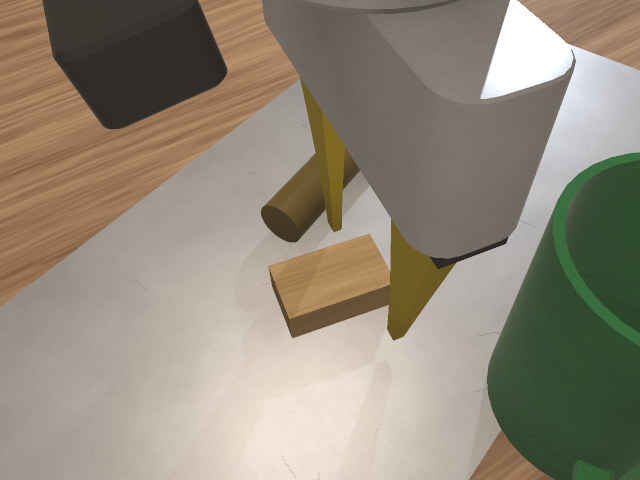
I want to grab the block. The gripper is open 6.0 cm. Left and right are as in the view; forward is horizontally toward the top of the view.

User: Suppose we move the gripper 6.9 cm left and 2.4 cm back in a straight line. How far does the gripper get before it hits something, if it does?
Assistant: About 0.7 cm
